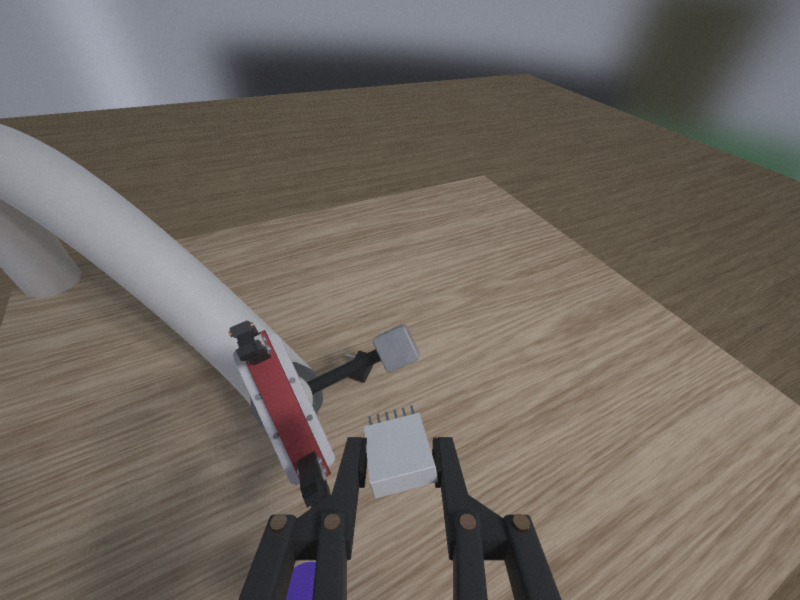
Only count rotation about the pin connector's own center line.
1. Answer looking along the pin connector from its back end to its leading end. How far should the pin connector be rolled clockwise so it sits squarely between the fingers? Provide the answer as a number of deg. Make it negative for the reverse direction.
10
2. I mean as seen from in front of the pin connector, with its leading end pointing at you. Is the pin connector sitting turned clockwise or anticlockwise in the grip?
clockwise
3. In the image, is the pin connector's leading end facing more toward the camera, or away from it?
away
